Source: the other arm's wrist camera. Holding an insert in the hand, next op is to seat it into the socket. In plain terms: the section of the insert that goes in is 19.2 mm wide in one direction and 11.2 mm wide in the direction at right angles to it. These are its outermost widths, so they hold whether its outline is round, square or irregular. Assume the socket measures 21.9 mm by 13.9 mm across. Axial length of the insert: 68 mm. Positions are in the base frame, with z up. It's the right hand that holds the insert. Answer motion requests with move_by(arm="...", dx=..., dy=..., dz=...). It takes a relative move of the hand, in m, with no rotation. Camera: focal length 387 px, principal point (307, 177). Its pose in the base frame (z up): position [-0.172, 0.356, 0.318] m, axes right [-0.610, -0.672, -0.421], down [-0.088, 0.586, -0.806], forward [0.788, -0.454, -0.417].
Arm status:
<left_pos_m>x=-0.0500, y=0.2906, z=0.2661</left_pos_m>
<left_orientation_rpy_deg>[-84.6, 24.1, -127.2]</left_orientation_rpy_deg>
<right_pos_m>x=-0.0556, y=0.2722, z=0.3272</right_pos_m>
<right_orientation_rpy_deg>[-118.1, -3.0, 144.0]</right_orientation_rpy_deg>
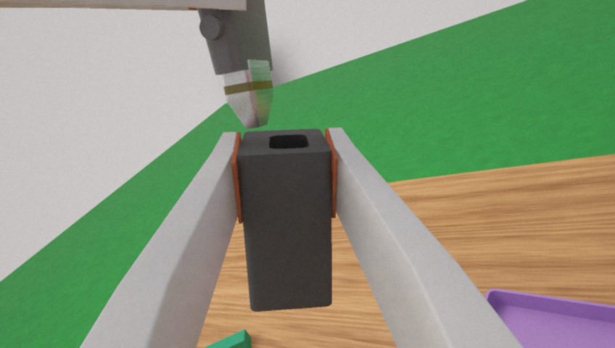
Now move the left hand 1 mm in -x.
move_by(arm="left", dx=-0.0010, dy=0.0000, dz=0.0000)
